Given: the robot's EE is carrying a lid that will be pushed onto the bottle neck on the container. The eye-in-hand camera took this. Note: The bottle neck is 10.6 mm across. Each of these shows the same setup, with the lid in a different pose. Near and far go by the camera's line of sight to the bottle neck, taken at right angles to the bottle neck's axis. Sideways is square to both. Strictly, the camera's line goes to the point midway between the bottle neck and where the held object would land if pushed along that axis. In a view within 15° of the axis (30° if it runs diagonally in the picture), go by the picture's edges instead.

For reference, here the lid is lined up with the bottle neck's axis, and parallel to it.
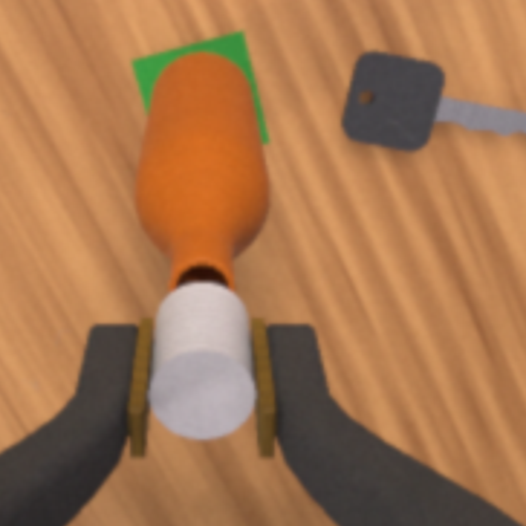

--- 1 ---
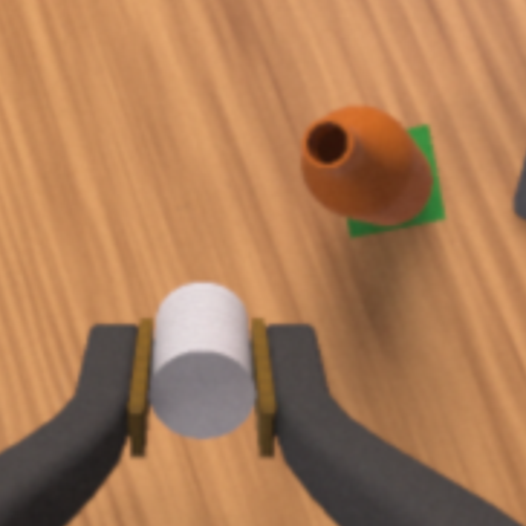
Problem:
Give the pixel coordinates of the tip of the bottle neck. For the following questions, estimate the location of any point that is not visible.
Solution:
[327, 143]
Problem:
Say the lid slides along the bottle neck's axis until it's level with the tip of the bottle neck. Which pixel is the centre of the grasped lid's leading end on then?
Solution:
[283, 302]

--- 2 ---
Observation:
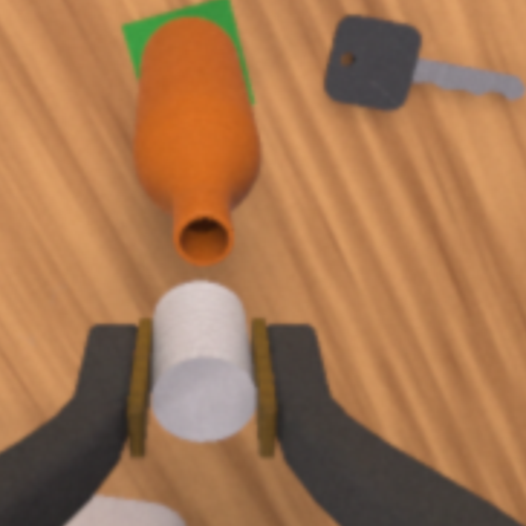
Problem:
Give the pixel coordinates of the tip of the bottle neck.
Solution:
[204, 240]
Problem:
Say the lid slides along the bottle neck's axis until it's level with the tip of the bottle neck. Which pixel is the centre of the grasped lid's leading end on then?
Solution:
[194, 244]

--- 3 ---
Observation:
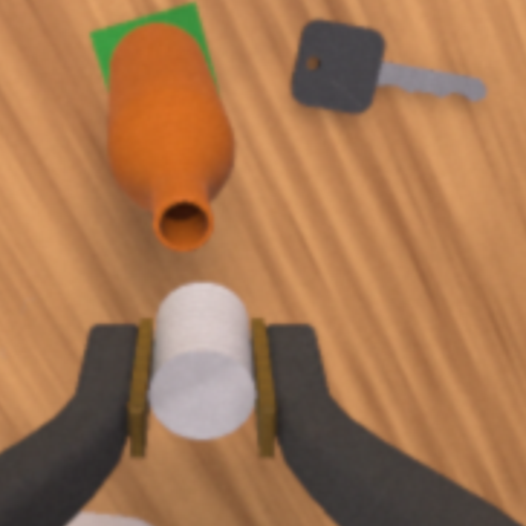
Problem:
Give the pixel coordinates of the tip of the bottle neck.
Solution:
[184, 224]
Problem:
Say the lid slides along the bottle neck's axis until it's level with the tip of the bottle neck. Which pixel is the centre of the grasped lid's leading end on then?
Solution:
[189, 248]

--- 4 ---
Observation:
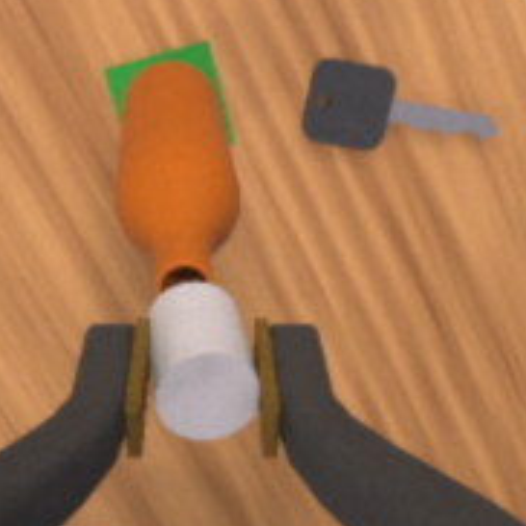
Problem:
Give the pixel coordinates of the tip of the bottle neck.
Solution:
[184, 287]
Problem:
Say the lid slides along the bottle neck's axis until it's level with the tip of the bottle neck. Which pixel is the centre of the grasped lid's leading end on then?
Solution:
[186, 249]

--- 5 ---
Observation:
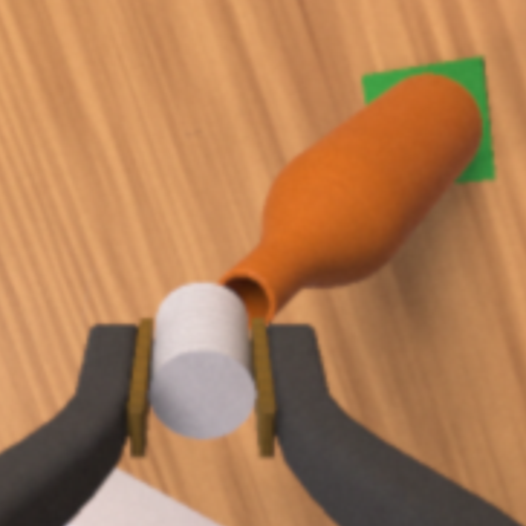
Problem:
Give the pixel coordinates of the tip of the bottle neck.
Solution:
[244, 300]
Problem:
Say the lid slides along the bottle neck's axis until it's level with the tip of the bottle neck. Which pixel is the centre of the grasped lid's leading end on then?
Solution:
[235, 293]

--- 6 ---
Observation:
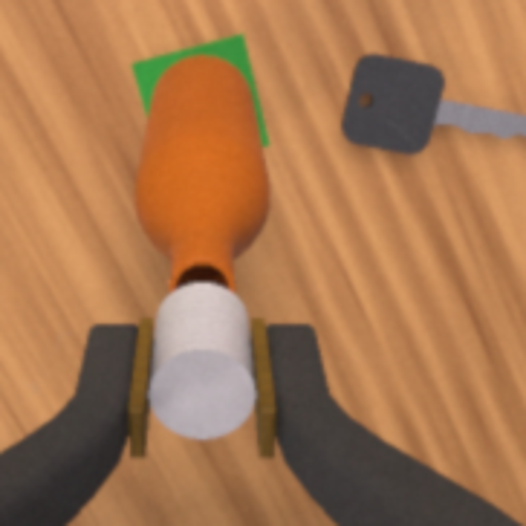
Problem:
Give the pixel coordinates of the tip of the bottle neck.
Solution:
[202, 288]
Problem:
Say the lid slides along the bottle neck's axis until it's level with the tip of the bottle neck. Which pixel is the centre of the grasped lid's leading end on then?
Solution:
[202, 289]

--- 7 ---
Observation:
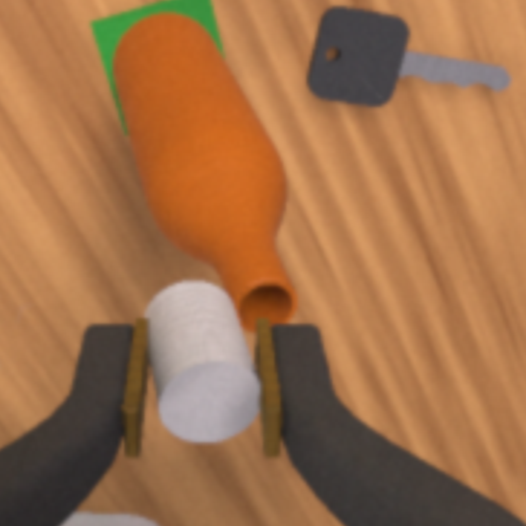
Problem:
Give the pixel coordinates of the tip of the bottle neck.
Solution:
[265, 307]
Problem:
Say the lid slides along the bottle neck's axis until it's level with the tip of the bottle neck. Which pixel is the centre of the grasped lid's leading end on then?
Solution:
[184, 301]
